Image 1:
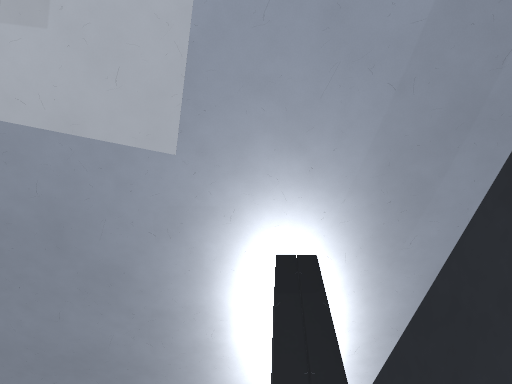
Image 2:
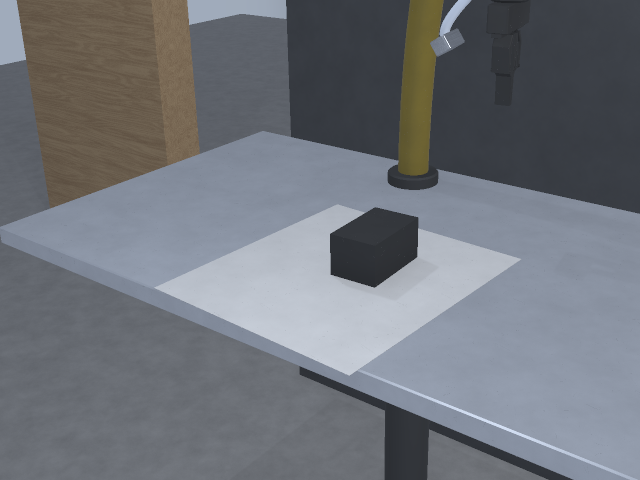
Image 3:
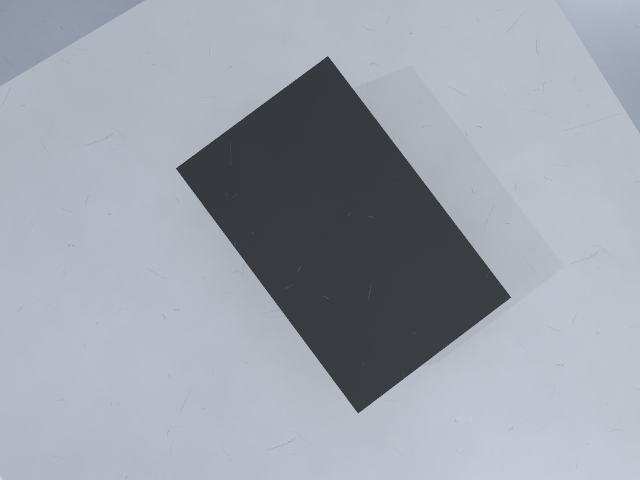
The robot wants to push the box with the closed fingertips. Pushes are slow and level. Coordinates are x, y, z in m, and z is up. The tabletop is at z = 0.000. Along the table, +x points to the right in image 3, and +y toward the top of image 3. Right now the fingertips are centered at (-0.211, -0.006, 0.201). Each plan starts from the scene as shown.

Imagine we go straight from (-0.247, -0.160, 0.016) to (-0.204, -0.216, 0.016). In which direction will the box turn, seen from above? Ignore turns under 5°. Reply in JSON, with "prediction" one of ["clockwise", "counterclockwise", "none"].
{"prediction": "counterclockwise"}

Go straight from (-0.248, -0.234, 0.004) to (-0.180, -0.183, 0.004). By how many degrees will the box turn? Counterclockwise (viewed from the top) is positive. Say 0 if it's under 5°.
-40

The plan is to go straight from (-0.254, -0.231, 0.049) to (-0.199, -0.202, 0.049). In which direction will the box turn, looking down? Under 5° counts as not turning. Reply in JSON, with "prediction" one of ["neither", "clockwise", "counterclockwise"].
{"prediction": "clockwise"}

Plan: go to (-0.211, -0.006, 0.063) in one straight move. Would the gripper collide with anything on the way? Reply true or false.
false

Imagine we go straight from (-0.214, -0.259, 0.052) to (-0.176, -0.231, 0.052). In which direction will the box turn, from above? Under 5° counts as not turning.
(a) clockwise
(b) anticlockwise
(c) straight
c

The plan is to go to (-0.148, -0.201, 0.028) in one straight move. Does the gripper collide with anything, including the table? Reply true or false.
true

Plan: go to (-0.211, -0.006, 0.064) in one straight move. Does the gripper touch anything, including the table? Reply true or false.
false
